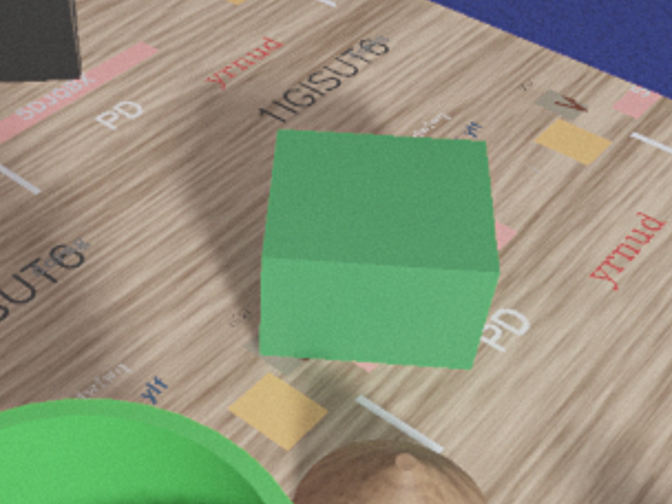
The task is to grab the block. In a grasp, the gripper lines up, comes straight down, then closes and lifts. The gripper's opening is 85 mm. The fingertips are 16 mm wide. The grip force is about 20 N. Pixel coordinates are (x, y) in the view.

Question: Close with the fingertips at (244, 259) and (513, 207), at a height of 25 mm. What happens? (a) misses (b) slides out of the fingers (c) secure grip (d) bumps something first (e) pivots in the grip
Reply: c
